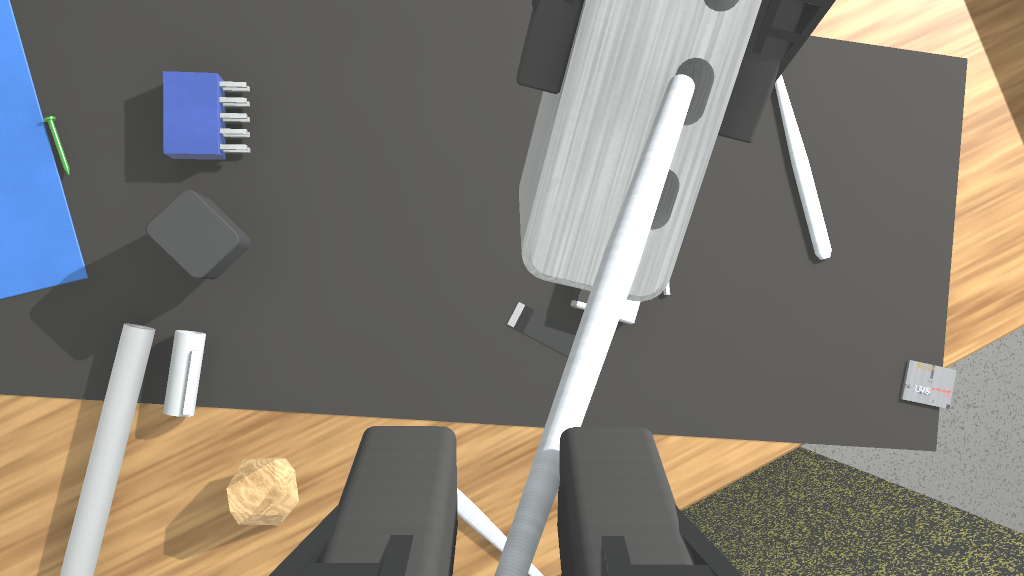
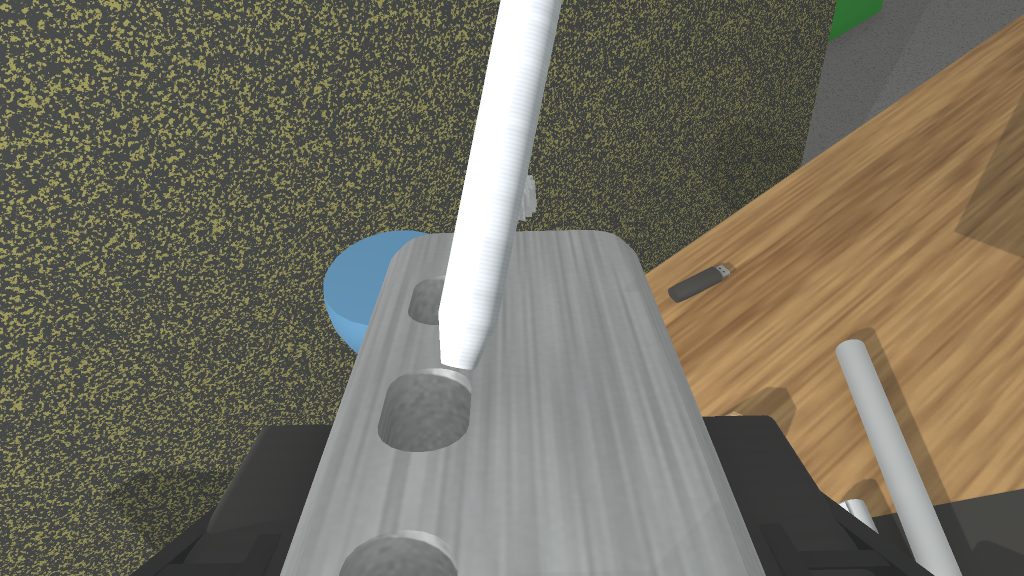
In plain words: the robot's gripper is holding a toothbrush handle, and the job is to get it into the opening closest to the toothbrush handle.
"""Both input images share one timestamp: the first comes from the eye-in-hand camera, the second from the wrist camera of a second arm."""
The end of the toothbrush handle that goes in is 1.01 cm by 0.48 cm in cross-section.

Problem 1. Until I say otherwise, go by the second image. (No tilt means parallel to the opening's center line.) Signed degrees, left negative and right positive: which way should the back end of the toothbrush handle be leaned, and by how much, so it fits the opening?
-15.1°
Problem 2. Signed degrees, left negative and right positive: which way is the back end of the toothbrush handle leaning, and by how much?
+15.1°
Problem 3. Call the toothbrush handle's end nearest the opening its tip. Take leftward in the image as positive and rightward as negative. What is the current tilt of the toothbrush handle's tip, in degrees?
15.1°
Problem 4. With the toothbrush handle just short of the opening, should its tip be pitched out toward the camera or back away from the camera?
Back away from the camera
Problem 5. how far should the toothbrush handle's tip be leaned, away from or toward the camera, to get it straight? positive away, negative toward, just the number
+22.3°
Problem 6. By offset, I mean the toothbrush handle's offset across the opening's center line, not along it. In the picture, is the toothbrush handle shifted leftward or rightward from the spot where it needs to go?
It's shifted rightward.
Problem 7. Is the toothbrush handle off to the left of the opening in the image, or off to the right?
It's off to the right.
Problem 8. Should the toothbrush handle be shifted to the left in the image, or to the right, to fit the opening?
It should be shifted to the left.
